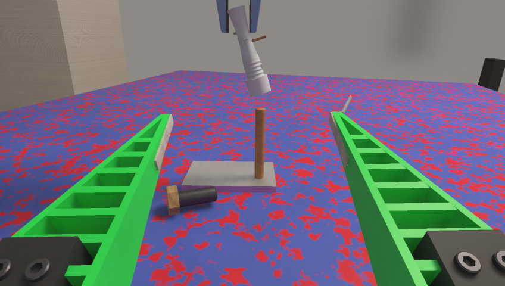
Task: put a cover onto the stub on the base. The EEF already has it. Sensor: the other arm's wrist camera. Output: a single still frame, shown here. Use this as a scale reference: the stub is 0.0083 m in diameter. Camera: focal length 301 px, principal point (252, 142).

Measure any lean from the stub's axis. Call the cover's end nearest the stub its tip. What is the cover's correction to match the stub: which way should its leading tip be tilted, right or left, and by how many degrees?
Left, 17 degrees
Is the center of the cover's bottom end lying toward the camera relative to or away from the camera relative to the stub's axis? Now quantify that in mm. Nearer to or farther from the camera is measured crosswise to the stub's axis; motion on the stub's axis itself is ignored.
Hard to tell from this view: probably between 7.0 mm toward and 8.0 mm away. I'd look again from closer, or from another side.
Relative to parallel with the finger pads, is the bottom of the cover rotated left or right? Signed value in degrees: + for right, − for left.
18
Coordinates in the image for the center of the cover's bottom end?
(260, 93)
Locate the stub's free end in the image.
(260, 108)
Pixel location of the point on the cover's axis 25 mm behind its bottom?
(251, 62)
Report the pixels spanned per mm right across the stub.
1.2
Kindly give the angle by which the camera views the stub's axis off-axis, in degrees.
77
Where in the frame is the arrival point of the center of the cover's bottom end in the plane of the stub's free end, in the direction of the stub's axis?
(260, 109)
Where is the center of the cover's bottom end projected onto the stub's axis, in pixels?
(260, 92)
